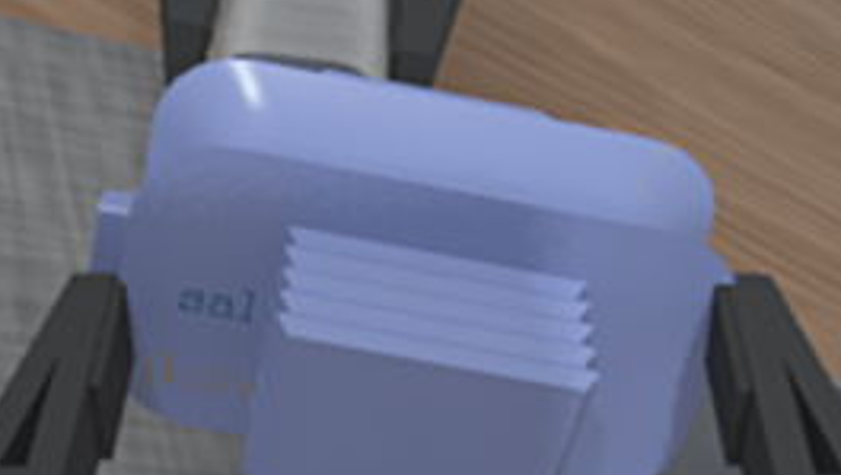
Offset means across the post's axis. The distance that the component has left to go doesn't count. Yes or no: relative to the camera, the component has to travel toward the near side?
Yes
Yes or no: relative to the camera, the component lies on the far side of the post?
Yes
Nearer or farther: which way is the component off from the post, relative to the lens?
Farther
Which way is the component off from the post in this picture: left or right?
right
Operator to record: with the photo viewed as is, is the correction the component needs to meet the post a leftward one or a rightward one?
Leftward
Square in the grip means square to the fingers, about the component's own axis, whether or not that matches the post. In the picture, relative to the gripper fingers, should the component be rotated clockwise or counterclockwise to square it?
It should be rotated counterclockwise.
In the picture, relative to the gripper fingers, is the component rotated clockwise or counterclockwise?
It's rotated clockwise.
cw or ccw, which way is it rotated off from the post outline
cw
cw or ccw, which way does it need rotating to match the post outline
ccw
